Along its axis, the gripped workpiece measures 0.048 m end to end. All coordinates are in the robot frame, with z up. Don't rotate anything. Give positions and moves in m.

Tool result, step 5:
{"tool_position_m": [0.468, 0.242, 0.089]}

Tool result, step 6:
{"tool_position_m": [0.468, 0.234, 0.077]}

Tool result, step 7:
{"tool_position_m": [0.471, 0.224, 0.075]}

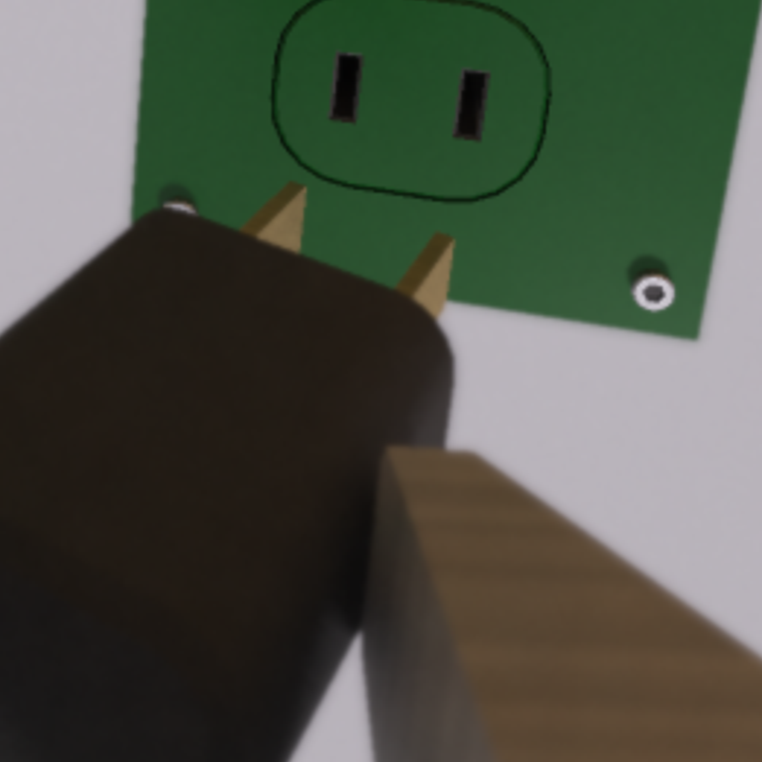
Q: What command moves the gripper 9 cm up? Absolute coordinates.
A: [0.471, 0.224, 0.165]
